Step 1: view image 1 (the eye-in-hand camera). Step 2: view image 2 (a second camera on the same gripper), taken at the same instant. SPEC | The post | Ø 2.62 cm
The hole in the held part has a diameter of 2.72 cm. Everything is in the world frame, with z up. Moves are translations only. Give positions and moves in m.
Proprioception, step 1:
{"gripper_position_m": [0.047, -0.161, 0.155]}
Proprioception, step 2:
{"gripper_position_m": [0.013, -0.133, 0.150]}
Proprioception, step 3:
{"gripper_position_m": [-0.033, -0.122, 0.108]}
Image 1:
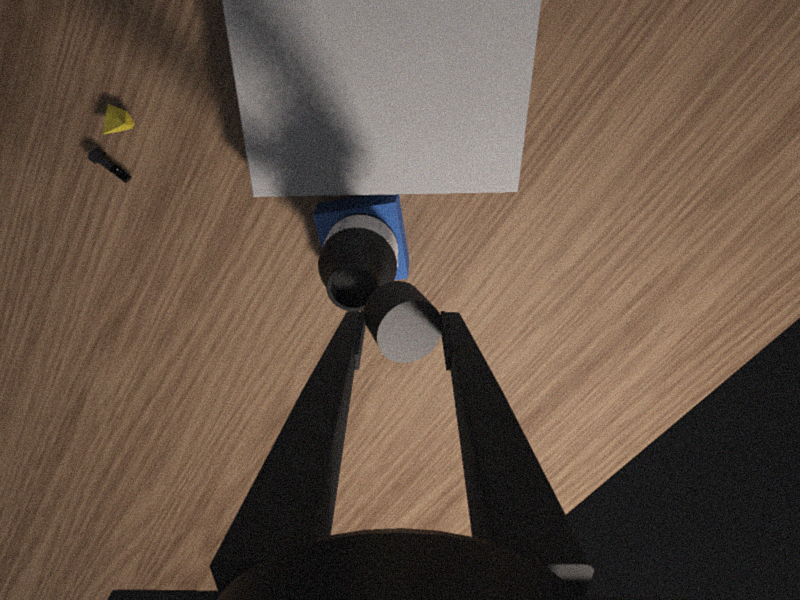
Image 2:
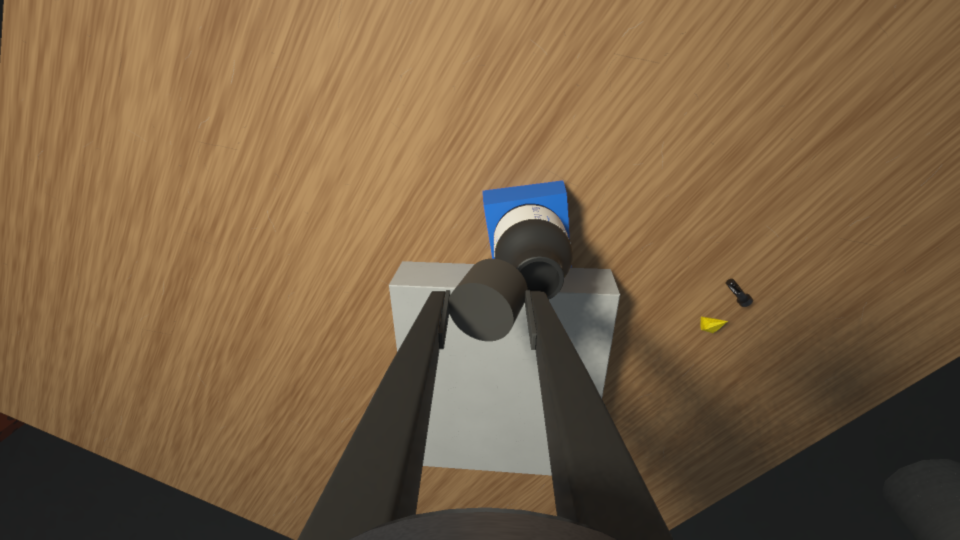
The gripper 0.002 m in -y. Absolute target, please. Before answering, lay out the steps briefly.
Now at [-0.033, -0.122, 0.108]
Move by [0.000, -0.002, 0.000]
x: -0.033 + 0.000 = -0.033
y: -0.122 - 0.002 = -0.124
z: 0.108 + 0.000 = 0.108
Final answer: [-0.033, -0.124, 0.108]
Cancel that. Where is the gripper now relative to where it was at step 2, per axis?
[-0.046, 0.011, -0.042]
